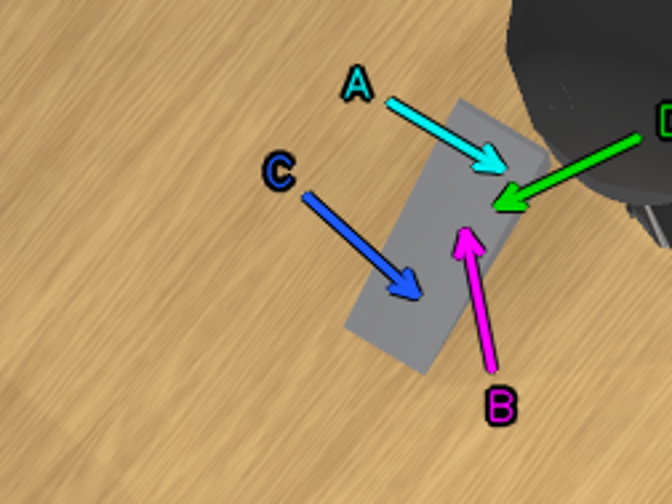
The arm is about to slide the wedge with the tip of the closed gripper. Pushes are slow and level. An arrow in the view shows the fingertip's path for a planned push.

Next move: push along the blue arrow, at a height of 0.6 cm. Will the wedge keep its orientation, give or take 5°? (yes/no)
no
